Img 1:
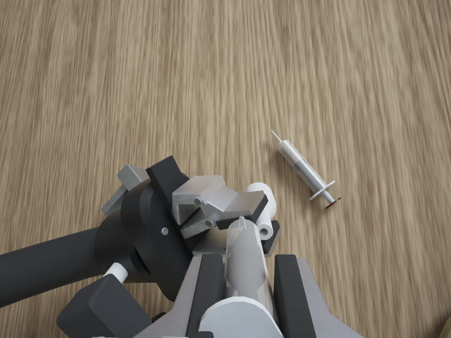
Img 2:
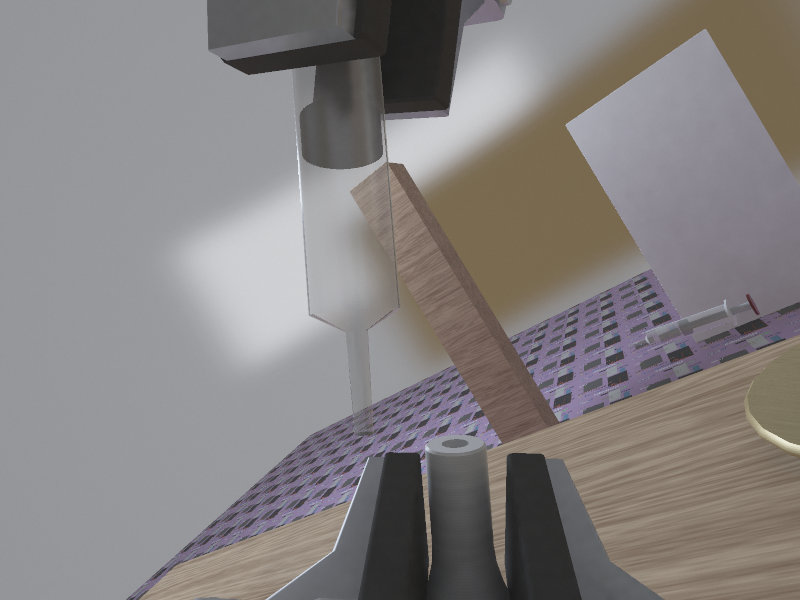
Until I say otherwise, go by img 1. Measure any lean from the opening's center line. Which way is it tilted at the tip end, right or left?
left
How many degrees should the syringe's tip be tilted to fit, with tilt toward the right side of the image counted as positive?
3°
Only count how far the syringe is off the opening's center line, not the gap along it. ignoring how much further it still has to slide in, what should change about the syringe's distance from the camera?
make it farther
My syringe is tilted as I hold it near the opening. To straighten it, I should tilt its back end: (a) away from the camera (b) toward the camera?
a
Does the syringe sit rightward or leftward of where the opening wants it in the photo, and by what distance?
Leftward, 11.3 mm
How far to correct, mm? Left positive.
-11.3 mm
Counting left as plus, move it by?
-11.3 mm
